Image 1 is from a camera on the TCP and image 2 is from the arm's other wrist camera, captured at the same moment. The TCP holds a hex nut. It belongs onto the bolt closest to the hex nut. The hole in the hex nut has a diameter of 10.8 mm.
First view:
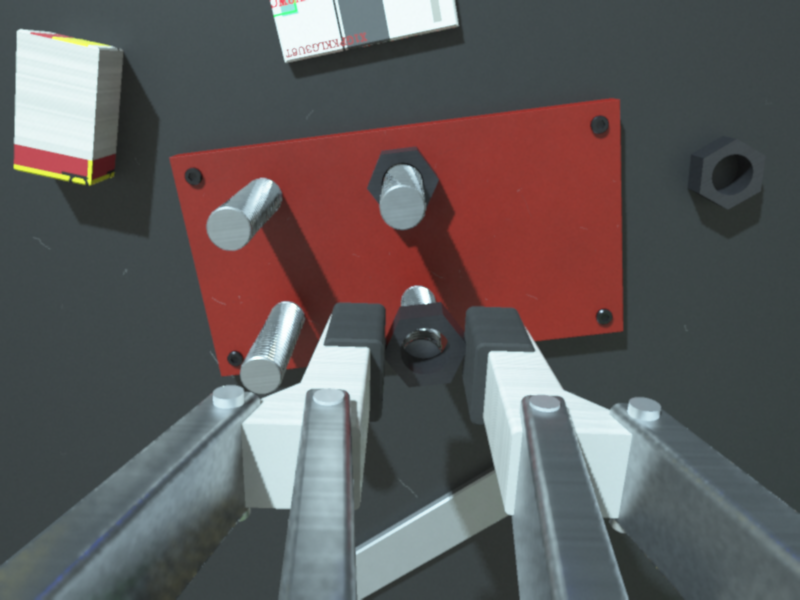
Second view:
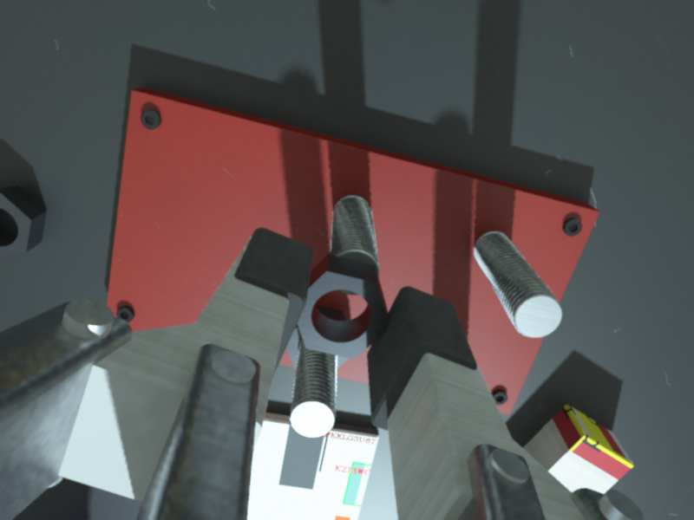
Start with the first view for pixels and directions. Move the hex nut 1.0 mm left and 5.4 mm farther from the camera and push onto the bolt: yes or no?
Yes. It's already straight, so go ahead.
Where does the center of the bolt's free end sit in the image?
[421, 358]
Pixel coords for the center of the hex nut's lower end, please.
[424, 336]
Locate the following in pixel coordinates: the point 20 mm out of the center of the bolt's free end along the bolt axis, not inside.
[423, 399]
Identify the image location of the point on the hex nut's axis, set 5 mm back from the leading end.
[424, 345]
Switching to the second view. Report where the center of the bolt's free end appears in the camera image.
[354, 273]
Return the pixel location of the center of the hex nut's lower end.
[341, 296]
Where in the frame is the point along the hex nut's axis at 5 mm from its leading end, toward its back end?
[341, 308]
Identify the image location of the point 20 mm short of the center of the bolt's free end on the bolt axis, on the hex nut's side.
[356, 322]
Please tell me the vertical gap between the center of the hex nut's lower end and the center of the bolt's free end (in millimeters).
0.1 mm
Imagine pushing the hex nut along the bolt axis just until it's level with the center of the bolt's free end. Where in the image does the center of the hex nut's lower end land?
[341, 296]
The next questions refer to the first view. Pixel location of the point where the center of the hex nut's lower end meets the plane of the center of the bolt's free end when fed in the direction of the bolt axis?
[424, 336]
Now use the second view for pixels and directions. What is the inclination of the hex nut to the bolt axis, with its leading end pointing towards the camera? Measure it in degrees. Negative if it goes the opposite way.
0
